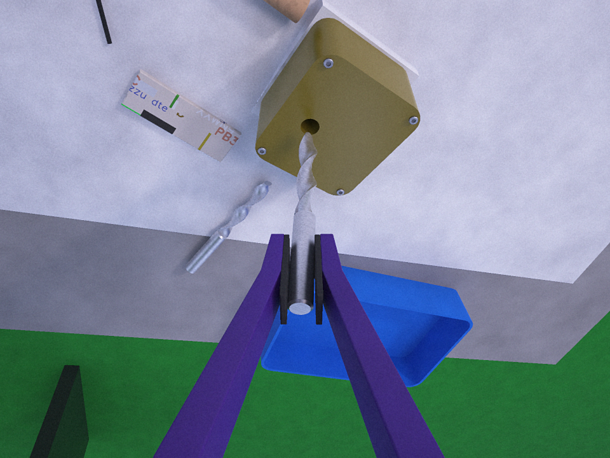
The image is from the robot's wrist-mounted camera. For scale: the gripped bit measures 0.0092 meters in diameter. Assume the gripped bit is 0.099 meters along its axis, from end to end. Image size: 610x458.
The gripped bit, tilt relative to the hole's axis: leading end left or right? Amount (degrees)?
right, 2°

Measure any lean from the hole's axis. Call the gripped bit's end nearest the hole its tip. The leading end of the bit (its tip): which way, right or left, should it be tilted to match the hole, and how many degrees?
Left, 2°

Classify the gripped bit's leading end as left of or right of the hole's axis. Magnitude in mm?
left, 1 mm

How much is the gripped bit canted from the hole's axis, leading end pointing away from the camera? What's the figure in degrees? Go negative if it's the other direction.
1

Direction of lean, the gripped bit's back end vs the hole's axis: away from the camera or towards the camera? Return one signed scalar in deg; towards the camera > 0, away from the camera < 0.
1
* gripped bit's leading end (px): (308, 139)
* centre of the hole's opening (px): (309, 126)
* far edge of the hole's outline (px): (310, 134)
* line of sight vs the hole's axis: 35°
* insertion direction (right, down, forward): [0.01, -0.74, 0.67]
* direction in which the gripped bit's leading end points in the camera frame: [0.04, -0.72, 0.69]

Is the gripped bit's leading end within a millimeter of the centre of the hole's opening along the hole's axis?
no
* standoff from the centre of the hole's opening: 11 mm
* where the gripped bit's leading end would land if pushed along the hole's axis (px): (308, 126)
